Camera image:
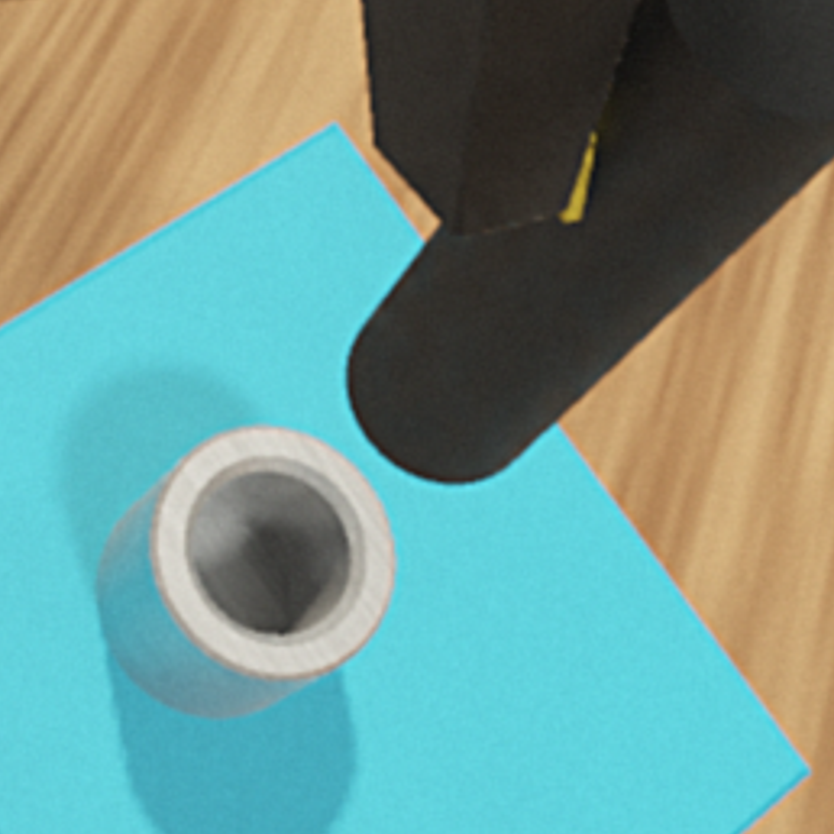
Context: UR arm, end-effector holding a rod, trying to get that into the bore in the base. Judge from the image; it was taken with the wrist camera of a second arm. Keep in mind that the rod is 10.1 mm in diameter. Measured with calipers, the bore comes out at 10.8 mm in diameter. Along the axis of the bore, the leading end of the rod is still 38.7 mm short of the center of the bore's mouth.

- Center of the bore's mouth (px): [276, 549]
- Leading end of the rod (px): [442, 387]
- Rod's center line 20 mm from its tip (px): [589, 224]
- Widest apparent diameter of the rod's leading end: 206 px
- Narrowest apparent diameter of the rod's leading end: 180 px
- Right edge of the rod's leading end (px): [539, 394]
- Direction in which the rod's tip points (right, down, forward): [-0.22, 0.44, 0.87]
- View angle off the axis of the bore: 23 degrees
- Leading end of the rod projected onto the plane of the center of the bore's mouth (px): [210, 567]
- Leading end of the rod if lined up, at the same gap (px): [524, 367]
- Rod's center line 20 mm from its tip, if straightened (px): [624, 247]
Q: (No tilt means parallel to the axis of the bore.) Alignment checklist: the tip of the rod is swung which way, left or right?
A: right
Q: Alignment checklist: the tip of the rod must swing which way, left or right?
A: left
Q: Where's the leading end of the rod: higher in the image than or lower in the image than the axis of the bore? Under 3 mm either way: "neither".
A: neither
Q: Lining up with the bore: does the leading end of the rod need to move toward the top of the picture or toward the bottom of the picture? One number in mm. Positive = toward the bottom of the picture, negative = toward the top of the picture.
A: -1
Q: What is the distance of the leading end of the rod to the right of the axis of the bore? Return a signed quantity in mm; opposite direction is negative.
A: -4
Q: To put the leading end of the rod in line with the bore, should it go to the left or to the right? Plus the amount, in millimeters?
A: 4 mm right
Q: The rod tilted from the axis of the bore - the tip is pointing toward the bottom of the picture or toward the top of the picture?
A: Down
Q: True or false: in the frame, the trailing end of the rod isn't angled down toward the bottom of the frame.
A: True
